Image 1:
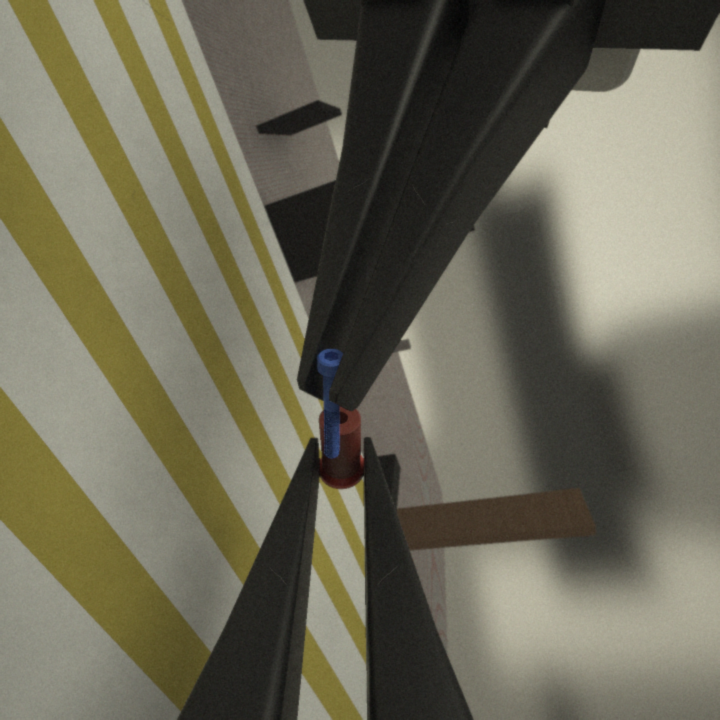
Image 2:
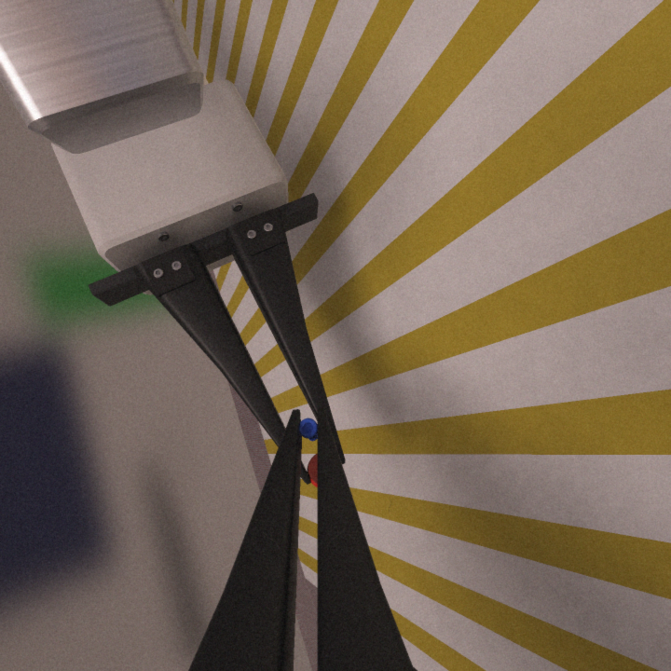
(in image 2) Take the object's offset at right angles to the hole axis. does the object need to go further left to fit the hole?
no
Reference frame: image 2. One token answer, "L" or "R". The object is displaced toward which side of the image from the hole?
L
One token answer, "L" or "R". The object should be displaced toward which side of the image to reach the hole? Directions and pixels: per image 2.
R
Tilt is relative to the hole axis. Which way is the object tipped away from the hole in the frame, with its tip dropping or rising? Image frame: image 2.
rising
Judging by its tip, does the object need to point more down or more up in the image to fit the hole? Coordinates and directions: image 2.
down
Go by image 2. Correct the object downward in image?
Yes
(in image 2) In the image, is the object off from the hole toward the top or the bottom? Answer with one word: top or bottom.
top
